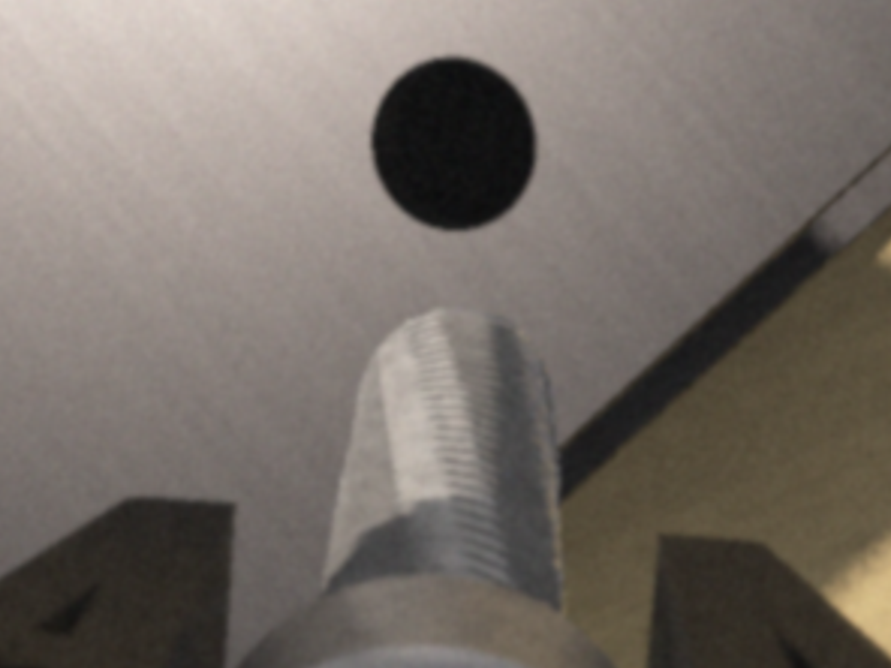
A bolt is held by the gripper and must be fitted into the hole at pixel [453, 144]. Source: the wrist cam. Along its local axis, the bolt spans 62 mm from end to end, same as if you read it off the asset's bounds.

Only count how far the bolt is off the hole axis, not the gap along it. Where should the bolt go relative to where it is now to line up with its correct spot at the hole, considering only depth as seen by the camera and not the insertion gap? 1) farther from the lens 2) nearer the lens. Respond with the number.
1
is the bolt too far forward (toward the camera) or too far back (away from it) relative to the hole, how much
too far forward, 5.5 mm
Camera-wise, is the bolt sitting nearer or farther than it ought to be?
nearer
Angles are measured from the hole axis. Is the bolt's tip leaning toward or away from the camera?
It's leaning away from the camera.
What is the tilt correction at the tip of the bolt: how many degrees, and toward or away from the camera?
16° toward the camera
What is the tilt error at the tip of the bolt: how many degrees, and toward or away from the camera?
16° away from the camera
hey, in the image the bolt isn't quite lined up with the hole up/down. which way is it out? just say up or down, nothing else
down
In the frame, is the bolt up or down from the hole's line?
It's down from the line in the frame.
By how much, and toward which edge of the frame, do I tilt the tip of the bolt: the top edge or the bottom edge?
11° toward the bottom edge
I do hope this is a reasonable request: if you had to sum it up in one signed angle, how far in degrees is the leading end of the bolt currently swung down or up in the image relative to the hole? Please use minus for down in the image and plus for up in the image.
+11°
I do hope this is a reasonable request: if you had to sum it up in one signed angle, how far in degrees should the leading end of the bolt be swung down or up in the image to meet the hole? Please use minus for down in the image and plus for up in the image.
-11°
